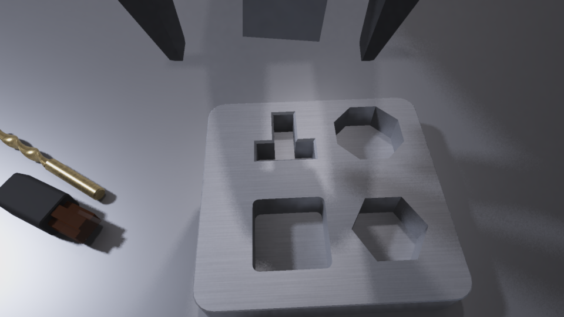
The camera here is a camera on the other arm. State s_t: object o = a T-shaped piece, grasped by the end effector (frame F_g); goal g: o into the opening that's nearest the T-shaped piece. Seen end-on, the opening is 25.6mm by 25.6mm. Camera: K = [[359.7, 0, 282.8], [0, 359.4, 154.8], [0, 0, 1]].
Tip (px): (280, 18)
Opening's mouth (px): (284, 134)
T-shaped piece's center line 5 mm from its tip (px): (281, 4)
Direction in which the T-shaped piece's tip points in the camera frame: [-0.09, 0.63, 0.77]
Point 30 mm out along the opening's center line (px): (284, 87)
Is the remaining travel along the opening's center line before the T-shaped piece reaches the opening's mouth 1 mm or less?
No
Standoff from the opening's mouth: 54.8 mm
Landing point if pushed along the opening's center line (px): (281, 121)
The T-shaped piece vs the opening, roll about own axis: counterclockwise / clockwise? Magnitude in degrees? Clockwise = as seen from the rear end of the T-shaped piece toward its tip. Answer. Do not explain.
Clockwise, 1 deg
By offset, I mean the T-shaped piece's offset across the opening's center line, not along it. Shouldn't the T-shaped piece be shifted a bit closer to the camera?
Yes
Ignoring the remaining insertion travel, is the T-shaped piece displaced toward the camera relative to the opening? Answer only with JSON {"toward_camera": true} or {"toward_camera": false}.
{"toward_camera": false}
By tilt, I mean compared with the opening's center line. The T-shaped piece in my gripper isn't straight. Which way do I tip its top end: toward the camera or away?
Toward the camera.
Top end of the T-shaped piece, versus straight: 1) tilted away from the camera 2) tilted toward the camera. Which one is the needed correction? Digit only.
2
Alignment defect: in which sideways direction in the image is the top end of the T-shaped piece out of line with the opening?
Right
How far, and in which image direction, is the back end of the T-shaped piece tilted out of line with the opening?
6° to the right
